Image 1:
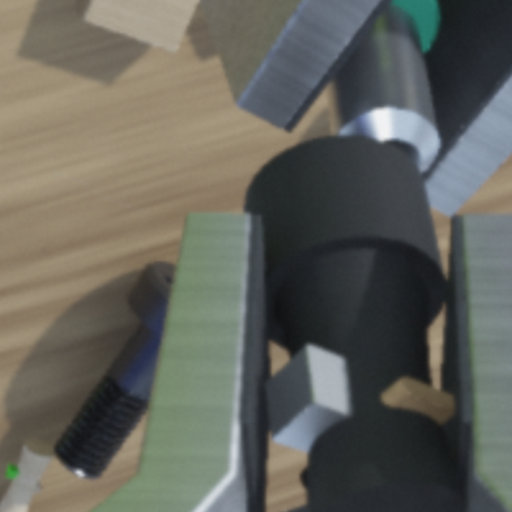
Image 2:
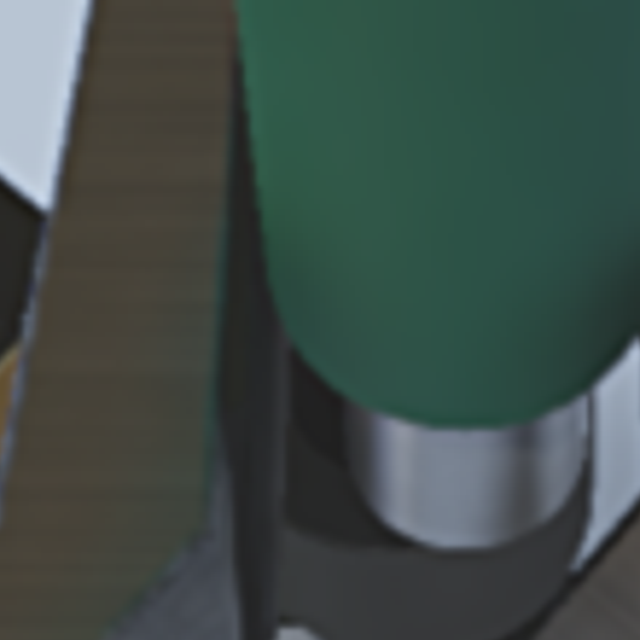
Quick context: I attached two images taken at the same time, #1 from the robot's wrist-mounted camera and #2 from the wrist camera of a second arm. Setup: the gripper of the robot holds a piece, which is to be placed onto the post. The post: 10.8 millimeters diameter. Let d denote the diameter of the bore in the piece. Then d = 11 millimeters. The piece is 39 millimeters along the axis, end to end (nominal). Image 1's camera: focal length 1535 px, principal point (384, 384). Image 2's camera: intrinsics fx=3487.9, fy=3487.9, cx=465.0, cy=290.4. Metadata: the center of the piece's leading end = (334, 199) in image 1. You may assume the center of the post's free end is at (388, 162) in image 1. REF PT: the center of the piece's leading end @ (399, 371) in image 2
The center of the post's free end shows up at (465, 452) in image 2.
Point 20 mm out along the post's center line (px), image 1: (411, 316)
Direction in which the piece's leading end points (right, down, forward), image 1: [-0.14, -0.80, 0.59]
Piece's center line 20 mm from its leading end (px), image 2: (415, 538)
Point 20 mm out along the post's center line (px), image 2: (465, 606)
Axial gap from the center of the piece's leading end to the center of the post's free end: 3 mm
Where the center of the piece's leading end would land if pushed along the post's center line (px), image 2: (398, 348)
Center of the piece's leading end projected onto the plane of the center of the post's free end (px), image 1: (332, 180)
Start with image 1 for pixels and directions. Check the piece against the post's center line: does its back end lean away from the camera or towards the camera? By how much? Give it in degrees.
0°
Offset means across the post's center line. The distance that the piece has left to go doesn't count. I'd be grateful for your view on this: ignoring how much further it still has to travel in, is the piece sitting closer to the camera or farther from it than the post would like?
farther
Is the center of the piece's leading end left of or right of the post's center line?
Left
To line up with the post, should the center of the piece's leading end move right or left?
Right
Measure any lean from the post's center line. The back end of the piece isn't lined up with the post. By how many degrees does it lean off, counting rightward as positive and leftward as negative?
+2°
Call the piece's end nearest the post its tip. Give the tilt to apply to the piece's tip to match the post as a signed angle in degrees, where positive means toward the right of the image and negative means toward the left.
+2°
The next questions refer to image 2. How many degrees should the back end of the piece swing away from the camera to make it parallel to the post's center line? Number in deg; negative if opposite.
1
